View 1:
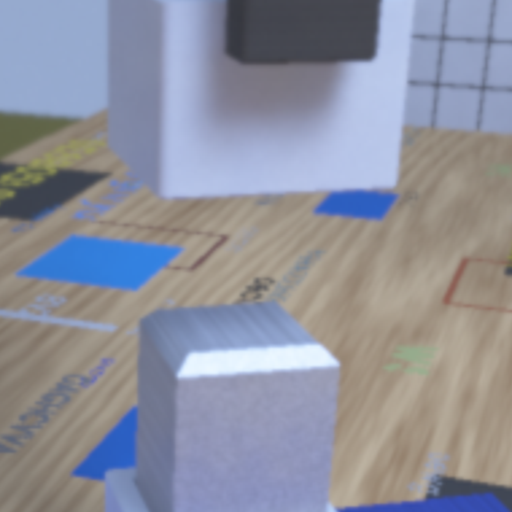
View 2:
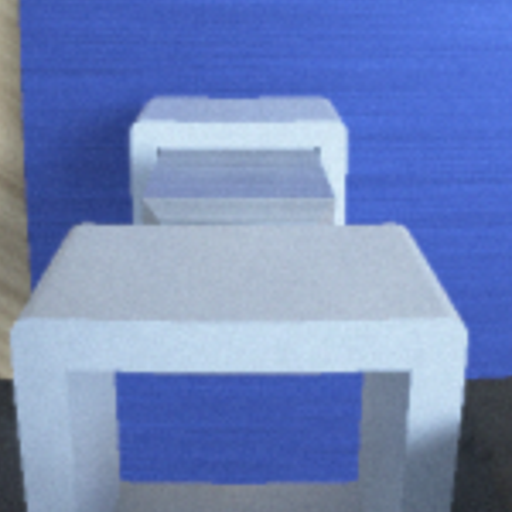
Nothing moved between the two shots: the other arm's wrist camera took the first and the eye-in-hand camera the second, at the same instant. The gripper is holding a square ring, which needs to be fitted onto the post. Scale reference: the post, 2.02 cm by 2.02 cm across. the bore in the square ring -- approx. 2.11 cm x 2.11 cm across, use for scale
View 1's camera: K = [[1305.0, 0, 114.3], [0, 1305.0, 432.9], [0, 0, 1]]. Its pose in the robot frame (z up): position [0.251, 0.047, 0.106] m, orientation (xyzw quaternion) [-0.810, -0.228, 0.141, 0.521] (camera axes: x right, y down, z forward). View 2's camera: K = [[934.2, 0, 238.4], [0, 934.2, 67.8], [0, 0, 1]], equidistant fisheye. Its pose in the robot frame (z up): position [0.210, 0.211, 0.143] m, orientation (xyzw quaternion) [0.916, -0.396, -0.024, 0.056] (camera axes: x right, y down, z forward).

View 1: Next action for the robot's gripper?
It's lined up and straight, so guide it straight on.
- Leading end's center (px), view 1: (243, 165)
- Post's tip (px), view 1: (235, 326)
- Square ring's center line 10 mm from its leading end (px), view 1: (247, 79)
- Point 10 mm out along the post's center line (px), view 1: (239, 248)
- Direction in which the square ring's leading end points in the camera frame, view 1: [-0.01, 0.91, 0.42]
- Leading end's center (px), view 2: (238, 380)
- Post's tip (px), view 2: (238, 295)
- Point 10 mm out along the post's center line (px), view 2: (238, 332)
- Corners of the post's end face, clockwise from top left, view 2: (159, 221), (317, 221), (314, 364), (163, 364)
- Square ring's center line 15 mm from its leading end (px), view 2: (238, 472)
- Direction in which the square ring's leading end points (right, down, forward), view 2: [0.00, -0.12, 0.99]
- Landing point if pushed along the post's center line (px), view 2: (238, 296)
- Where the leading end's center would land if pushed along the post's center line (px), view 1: (235, 326)
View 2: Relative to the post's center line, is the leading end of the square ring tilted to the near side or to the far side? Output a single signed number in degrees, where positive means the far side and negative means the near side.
0
